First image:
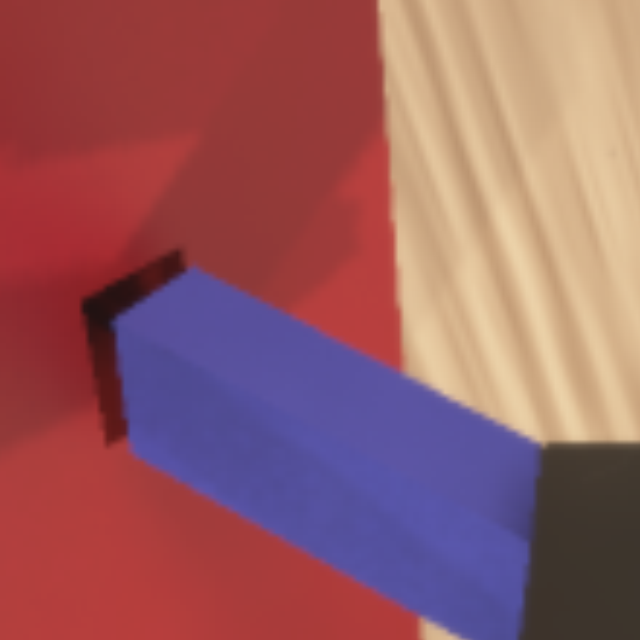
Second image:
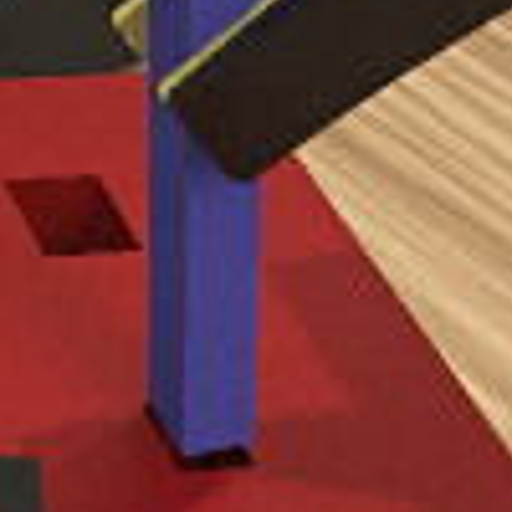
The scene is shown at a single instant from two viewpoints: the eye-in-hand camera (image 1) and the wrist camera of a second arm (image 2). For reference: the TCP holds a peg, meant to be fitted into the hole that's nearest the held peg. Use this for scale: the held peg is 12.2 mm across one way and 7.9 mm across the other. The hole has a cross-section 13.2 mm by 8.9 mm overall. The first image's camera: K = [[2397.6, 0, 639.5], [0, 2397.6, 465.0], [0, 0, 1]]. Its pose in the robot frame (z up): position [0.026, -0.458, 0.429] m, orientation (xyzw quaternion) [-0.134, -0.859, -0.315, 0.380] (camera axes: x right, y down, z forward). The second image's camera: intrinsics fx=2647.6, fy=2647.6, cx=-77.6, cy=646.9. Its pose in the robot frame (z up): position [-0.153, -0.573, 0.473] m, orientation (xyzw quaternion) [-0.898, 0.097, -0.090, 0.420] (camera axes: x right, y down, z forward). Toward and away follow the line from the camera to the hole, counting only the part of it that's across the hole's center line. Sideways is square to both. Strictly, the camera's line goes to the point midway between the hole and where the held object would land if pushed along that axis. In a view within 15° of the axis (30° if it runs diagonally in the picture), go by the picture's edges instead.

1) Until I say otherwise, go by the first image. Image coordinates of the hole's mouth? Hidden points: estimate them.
(143, 348)
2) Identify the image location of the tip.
(161, 360)
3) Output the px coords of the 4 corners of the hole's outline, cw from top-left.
(80, 300), (182, 245), (202, 392), (106, 448)
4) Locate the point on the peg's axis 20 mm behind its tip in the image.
(377, 476)
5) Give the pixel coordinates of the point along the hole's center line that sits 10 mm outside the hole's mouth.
(234, 407)
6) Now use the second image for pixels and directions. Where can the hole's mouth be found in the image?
(197, 434)
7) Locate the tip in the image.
(200, 418)
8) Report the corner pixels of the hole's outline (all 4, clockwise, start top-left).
(140, 403), (216, 397), (256, 466), (178, 473)
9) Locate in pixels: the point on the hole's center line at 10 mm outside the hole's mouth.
(211, 357)
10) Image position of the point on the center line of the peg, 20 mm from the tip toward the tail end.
(202, 258)
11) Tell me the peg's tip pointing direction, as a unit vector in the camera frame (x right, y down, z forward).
[0.05, 0.78, 0.62]
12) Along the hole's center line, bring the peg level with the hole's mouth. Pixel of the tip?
(197, 434)
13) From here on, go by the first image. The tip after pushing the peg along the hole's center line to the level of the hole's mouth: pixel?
(143, 348)
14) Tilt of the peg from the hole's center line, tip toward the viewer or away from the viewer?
toward
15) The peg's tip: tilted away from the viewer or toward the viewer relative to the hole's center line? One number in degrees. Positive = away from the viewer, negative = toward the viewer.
-6.4
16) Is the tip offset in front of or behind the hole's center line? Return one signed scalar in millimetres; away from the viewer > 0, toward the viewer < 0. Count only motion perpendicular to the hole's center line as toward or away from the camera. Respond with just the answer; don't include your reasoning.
0.1
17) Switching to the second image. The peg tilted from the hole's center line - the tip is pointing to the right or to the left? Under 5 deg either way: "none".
right
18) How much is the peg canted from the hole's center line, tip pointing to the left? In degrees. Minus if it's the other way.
-7.6
